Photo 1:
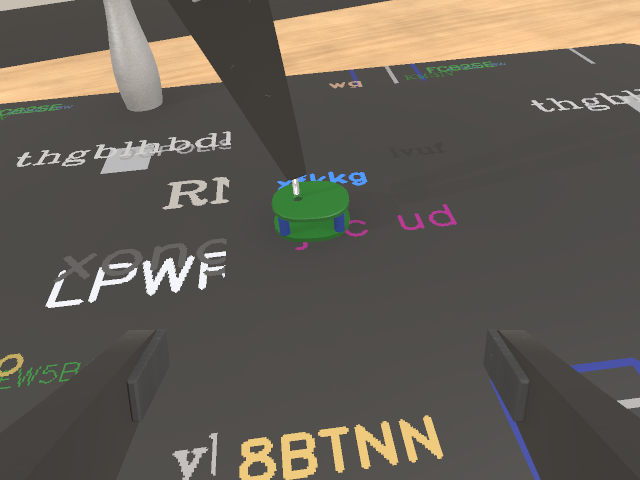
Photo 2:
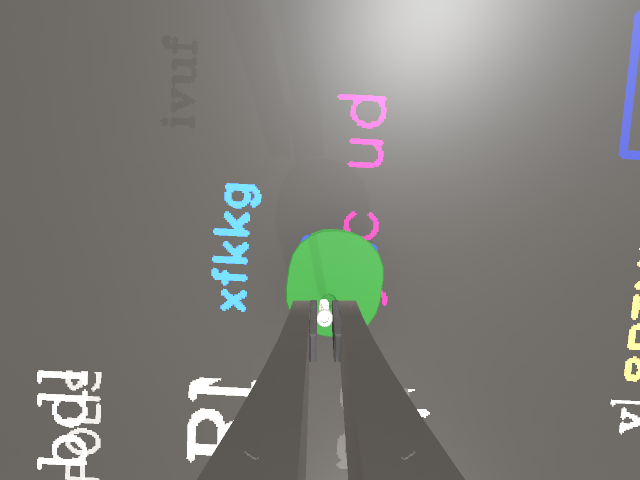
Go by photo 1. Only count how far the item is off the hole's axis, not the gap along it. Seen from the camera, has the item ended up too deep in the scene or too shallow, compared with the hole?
Too deep
